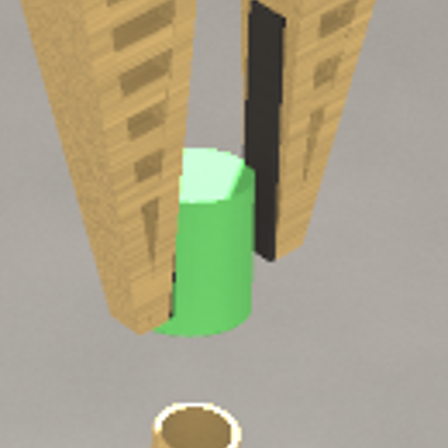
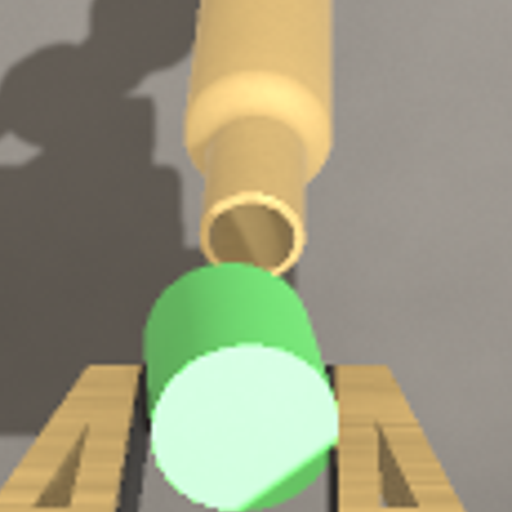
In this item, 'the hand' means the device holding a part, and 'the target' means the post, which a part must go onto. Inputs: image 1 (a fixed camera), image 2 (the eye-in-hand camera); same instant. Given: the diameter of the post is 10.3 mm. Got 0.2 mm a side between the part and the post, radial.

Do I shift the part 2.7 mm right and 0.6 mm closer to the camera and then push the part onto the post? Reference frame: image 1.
Not yet. Tilt the part's tail end 5° right and 15° closer to the camera, pivoting on its leading end. Then make that move, and push it straight on.
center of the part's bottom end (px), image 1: (187, 309)
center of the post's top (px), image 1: (196, 431)
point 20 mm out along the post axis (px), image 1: (212, 305)
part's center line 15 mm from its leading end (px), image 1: (189, 190)
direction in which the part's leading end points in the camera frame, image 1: [0.05, 0.91, 0.41]
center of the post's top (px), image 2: (251, 238)
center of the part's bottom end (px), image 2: (227, 338)
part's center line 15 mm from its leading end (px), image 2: (243, 418)
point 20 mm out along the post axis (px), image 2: (243, 371)
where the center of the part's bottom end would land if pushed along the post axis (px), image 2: (236, 218)
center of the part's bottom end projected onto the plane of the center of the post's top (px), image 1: (174, 425)
